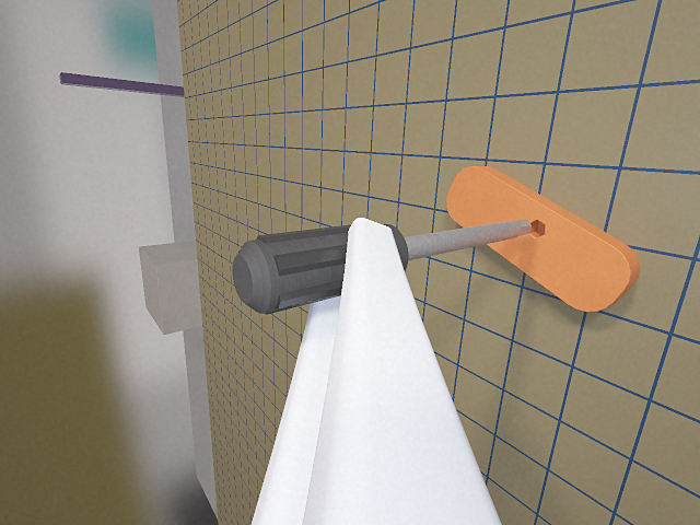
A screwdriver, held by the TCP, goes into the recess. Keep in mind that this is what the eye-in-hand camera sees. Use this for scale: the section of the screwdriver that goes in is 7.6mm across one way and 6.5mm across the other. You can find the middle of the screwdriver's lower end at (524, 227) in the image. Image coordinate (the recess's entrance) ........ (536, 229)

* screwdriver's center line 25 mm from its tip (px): (491, 233)
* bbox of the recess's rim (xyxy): [528, 220, 544, 237]
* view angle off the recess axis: 26.7°
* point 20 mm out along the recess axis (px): (512, 233)
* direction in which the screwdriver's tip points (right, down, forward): [0.78, -0.15, 0.60]
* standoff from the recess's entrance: 7.7 mm
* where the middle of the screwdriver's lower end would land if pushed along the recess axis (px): (532, 225)
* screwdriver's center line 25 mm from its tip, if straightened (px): (491, 233)

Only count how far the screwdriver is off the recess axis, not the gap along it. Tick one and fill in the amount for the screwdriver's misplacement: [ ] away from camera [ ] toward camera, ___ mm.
Away from camera, 1.2 mm

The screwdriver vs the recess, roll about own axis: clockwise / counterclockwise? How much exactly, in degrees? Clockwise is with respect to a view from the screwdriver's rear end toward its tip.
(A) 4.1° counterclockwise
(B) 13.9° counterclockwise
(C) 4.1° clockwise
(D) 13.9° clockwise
D
